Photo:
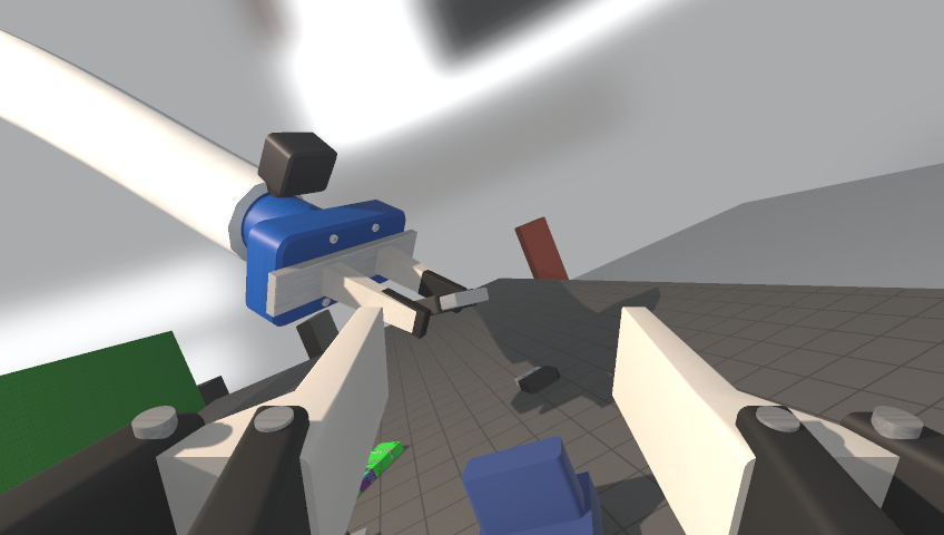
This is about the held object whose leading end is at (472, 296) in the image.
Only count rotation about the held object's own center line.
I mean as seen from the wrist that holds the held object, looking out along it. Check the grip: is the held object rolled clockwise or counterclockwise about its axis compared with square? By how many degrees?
12.6° counterclockwise
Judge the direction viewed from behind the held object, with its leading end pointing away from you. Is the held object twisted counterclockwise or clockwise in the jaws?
counterclockwise
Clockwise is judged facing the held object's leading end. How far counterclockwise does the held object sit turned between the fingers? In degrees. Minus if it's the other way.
-12.6
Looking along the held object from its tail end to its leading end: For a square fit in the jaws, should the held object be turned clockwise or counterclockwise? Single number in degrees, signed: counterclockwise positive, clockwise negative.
-12.6
